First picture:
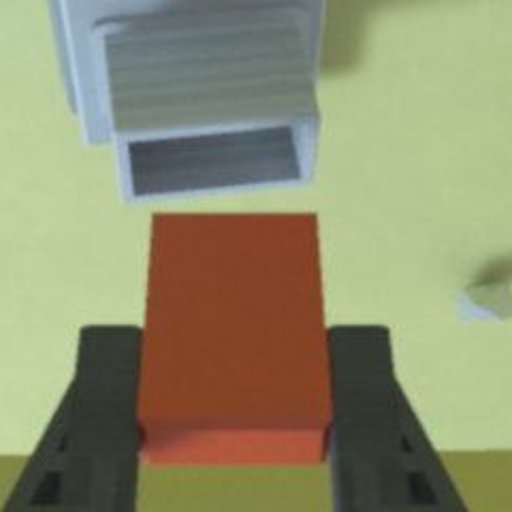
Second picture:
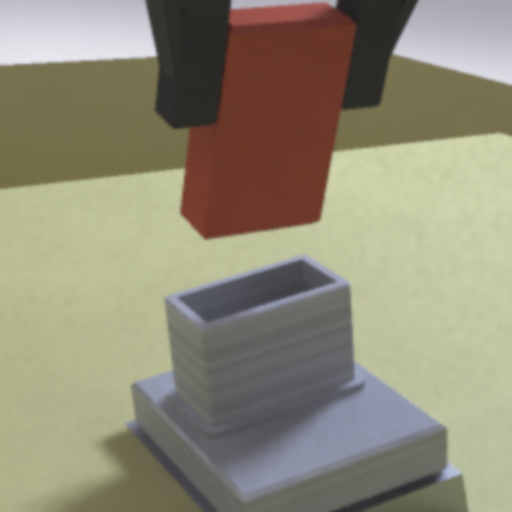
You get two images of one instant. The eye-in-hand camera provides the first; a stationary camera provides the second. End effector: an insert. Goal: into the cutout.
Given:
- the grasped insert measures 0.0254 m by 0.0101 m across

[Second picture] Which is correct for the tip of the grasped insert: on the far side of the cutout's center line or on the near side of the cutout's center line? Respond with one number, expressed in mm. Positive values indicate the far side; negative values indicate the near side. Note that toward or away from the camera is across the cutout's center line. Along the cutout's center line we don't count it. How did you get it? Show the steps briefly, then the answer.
The second picture: tip at [249, 222], cutout at [256, 289]
The first picture: tip at [234, 231], cutout at [218, 161]
Let g be the gap along the axis, d the offset away from the second picture's camera, and s the offset to the right in the second picture
s ≈ -0.3 mm
In the second picture it looks 13.0 mm out along the axis: 0.9 g + 0.44 d = 13.0
In the first picture it looks 0.7 mm across the axis (right is positive): -0.54 d - 0.84 s = 0.7
Solving: g = 14.9 mm, d = -0.8 mm
=> -0.8
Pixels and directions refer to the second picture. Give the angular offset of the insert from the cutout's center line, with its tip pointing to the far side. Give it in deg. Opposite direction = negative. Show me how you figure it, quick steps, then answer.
If it were straight, the insert would be seen about 67° from end-on
It's seen about 62° from end-on
Its back end leans 67 - 62 = 5° to the near side, so its tip points to the far side
=> 5
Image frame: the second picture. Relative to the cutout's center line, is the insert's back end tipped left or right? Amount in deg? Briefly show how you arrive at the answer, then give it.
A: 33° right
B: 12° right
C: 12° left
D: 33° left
Tip at [249, 222]
30 mm back along its center line: [271, 76]
If it were straight, that would be at [236, 71]
The difference has a component of 34.3 px right
At about 5.57 px/mm, that's 34.3 / 5.57 = 6.2 mm
Its back end leans asin(6.2 / 30) = 12° that way, so its tip points left
=> B
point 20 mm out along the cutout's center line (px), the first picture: [235, 260]
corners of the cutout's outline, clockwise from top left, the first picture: [127, 142], [307, 124], [301, 179], [133, 196]
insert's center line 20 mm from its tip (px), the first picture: [234, 325]
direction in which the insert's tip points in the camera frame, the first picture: [0.00, -0.78, 0.63]
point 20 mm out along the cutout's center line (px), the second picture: [248, 195]
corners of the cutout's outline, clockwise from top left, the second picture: [176, 297], [302, 259], [337, 281], [206, 322]
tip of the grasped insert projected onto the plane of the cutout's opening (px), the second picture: [255, 291]
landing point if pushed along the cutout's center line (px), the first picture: [221, 158]
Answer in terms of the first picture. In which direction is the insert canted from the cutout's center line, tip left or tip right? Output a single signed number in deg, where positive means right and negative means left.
7
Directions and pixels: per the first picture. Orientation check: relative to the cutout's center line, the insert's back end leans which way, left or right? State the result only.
left
